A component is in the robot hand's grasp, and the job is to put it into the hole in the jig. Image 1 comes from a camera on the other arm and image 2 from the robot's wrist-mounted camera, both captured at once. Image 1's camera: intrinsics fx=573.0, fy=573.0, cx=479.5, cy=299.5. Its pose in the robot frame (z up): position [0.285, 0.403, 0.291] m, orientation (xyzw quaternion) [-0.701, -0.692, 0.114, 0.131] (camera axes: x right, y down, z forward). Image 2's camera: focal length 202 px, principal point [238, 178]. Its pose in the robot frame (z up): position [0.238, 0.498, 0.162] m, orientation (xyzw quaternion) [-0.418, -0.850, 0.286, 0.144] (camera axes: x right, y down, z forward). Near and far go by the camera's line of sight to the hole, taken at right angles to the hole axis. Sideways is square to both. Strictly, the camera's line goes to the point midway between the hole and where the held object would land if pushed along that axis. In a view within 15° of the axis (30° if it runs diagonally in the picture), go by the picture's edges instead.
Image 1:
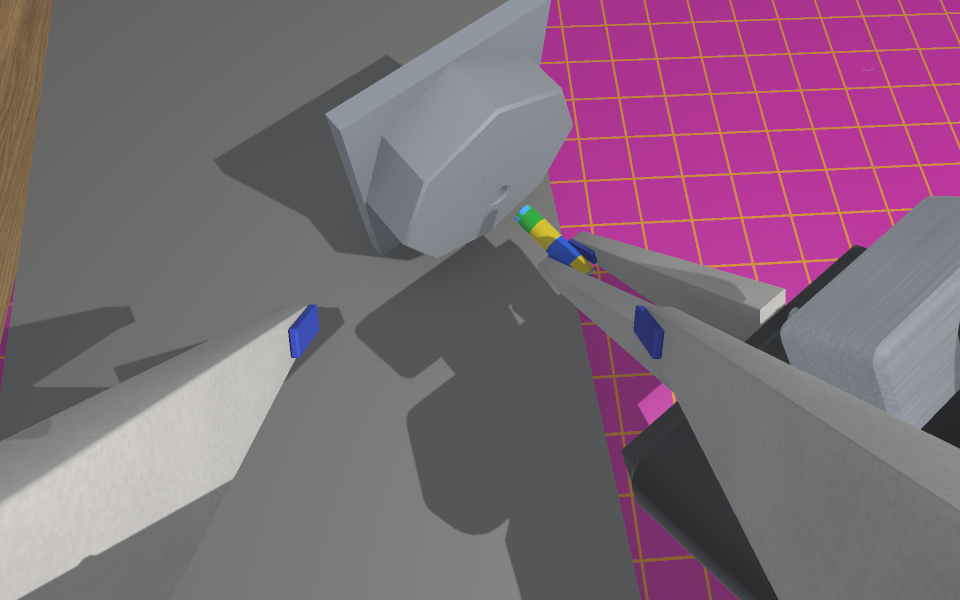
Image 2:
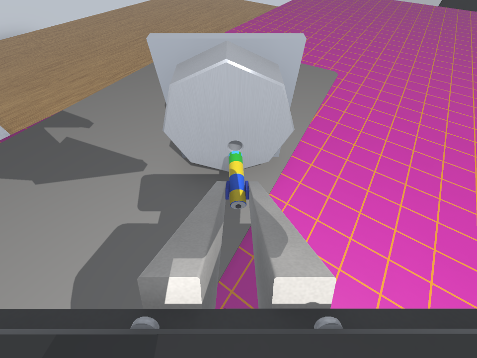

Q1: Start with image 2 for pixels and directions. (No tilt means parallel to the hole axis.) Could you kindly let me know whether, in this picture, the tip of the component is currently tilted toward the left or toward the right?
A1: The tip is tilted toward the left.
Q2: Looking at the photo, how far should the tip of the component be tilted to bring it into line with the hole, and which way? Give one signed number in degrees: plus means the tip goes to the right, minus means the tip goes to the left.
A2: 2°
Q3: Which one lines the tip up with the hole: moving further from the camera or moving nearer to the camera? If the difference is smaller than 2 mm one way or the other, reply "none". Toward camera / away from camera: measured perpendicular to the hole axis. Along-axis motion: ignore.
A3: Further
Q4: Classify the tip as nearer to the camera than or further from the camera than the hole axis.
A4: Nearer
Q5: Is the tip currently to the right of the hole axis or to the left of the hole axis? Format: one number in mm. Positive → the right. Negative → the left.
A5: 0
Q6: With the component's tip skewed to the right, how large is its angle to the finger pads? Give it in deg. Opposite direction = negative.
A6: -3
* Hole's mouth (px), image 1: [499, 195]
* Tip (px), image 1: [522, 212]
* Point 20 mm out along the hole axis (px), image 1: [526, 223]
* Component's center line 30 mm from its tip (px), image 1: [566, 255]
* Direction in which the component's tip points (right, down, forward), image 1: [-0.66, -0.71, 0.24]
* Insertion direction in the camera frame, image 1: [-0.64, -0.73, 0.25]
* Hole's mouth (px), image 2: [235, 146]
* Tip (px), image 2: [235, 155]
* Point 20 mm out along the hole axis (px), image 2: [235, 164]
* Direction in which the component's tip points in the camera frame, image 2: [-0.05, -0.80, 0.60]
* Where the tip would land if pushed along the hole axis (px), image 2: [235, 140]
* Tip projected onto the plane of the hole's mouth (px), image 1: [500, 188]
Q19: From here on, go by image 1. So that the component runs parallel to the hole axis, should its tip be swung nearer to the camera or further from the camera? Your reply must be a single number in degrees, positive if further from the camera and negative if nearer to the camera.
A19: +1
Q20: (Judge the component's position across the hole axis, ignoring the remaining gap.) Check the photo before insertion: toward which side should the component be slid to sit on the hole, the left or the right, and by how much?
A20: The left, 2 mm
